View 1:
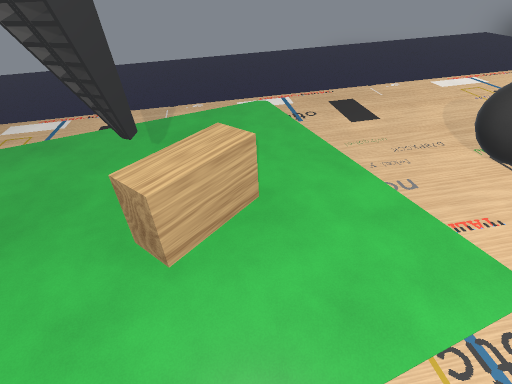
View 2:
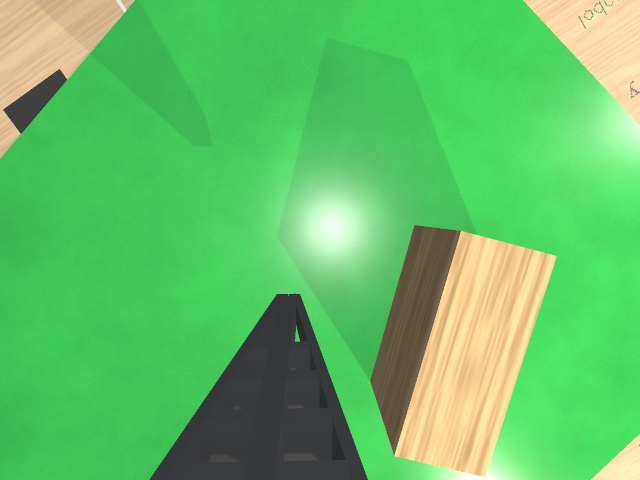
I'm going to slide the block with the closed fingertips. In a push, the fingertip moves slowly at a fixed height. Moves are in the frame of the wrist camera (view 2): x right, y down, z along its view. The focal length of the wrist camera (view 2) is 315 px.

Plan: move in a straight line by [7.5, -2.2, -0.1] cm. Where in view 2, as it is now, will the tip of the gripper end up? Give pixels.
[498, 243]

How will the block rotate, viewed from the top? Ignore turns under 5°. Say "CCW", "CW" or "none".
CW
